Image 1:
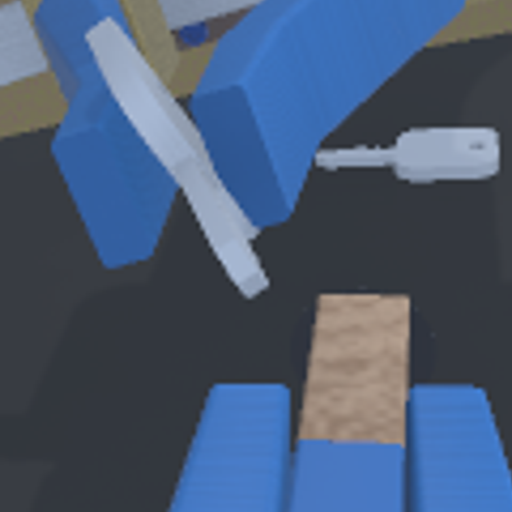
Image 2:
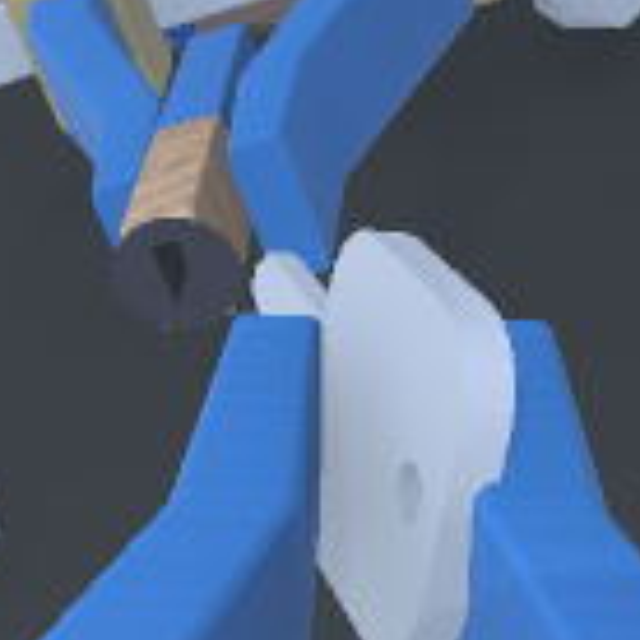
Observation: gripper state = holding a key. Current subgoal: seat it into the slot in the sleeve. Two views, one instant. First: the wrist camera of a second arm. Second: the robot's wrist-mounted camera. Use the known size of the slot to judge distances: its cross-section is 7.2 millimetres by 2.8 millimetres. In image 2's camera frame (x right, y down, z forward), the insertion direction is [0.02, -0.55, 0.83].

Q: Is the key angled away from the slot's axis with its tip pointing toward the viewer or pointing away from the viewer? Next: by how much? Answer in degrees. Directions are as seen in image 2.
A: 16° away
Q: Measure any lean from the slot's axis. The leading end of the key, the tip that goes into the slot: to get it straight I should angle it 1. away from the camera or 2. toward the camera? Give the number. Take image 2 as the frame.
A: 2
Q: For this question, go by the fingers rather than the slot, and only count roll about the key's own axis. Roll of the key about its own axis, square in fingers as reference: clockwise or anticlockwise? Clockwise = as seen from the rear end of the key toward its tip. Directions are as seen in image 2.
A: clockwise
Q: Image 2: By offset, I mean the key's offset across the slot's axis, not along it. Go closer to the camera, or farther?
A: Farther.
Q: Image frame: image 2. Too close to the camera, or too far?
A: Too close.
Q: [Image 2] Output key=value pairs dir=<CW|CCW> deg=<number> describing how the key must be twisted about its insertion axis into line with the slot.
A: dir=CCW deg=30
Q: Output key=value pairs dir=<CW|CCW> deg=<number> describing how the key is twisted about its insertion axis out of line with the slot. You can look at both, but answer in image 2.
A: dir=CW deg=30
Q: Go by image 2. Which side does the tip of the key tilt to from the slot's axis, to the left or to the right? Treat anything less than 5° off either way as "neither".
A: left
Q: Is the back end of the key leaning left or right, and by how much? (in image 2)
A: Right, 17°
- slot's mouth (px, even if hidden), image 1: [363, 353]
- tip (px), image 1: [252, 285]
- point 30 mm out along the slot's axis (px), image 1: [376, 201]
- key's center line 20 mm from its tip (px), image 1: [198, 183]
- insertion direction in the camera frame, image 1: [-0.06, 0.56, -0.83]
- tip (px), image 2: [266, 278]
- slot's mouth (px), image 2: [177, 274]
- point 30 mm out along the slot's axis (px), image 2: [124, 479]
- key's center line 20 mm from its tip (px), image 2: [335, 367]
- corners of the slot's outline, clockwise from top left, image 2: [150, 247], [177, 239], [204, 301], [178, 308]
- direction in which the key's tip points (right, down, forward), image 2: [-0.33, -0.35, 0.87]
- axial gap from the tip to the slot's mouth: 8.0 mm
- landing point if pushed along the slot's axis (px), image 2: [274, 232]
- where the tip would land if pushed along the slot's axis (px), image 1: [241, 331]
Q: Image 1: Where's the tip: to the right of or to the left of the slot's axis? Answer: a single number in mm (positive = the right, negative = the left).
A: -10.7
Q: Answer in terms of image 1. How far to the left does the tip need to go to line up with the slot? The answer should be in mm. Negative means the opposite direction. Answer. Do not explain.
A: -10.7
